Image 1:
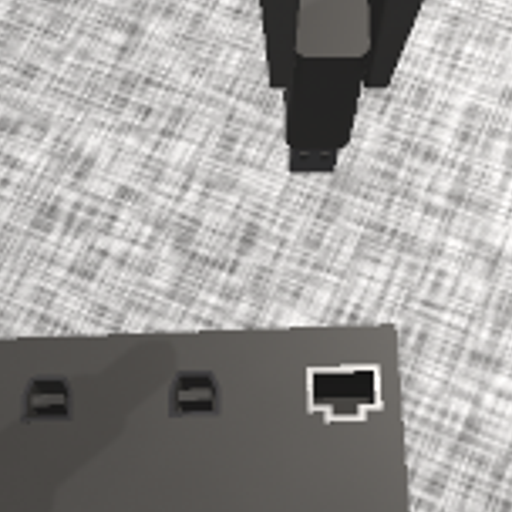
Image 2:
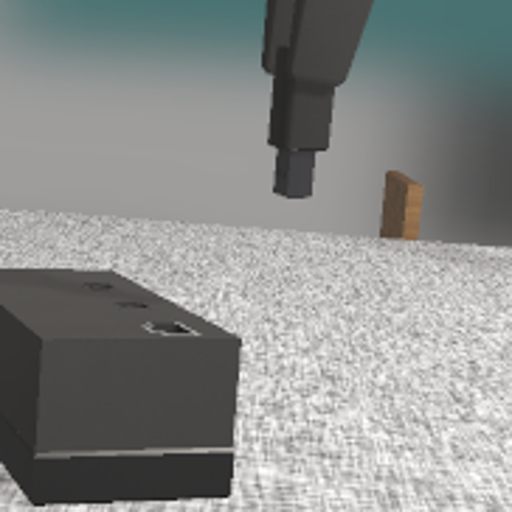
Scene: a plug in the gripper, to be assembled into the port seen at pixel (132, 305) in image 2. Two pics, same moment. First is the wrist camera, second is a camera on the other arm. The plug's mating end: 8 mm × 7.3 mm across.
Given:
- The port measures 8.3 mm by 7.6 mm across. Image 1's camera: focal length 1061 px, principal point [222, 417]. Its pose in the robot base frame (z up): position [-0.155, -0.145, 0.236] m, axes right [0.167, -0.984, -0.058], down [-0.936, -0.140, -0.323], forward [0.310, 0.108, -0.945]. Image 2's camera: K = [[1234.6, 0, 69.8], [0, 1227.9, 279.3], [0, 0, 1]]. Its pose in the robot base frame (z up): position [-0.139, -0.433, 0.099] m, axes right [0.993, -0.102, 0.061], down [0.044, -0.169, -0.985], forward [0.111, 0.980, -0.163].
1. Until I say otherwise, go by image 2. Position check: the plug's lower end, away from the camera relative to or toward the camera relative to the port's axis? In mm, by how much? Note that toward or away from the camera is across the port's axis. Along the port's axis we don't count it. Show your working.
Image 2: tip at [293, 195], port at [132, 305]
Image 1: tip at [311, 156], port at [194, 393]
Let g be the gap along the axis, d the offset away from image 2's camera, and s the offset to the right in image 2
s ≈ 38.6 mm
In image 2 it looks 30.3 mm out along the axis: 0.98 g + 0.18 d - 0.01 s = 30.3
In image 1 it looks 29.8 mm across the axis (right is positive): -0.81 d + 0.58 s = 29.8
Solving: g = 33.0 mm, d = -9.2 mm
Final answer: Toward, 9.2 mm

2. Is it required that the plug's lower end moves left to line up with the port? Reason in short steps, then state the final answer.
Tip at [293, 195], port at [132, 305]
Gap along the axis ≈ 32.9 mm
Pushed straight in, it lands at [281, 324]
Its miss has a component of 149.9 px right
Scale that way ≈ 3.89 px/mm
Offset = 149.9 / 3.89 = 38.5 mm
Final answer: Yes

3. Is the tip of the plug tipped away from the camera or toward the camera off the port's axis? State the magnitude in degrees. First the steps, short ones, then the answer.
If it were straight, the plug would be seen about 85° from end-on
It's seen about 82° from end-on
Its upper end leans 85 - 82 = 3° toward the camera, so its tip points away from the camera
Final answer: Away, 3°
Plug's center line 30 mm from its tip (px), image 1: [326, 48]
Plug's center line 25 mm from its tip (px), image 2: [302, 95]
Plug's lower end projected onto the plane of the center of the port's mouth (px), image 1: [307, 244]

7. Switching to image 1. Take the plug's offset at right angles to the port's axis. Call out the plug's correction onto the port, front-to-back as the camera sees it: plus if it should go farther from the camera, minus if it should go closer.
-30.7 mm

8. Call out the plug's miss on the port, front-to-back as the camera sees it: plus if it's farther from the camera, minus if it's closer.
+30.7 mm
